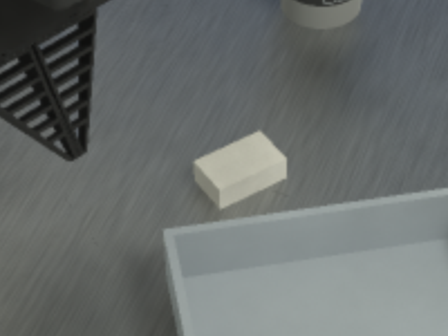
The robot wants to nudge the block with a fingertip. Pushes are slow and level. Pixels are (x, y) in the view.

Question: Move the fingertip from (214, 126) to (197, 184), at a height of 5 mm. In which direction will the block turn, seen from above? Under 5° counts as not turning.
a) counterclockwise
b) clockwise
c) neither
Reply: a

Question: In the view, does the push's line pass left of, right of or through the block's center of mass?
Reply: Left of it

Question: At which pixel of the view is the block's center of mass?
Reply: (240, 169)
